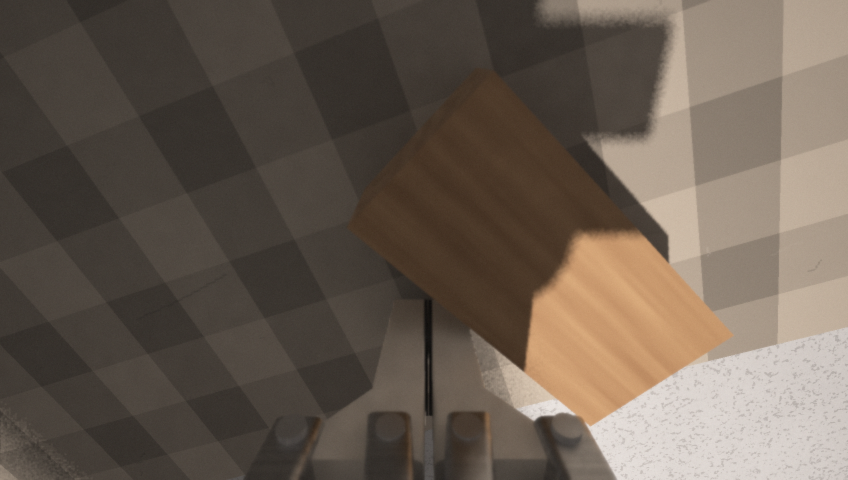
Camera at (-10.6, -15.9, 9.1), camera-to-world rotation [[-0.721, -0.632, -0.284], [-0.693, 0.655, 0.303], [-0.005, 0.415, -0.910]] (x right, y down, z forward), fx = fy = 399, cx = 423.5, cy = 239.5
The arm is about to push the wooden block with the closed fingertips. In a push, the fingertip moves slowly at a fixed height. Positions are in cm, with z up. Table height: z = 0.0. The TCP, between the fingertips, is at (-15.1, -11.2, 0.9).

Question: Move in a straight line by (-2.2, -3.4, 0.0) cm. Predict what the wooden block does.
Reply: It slides, and turns counterclockwise by about 40° (seen from above).
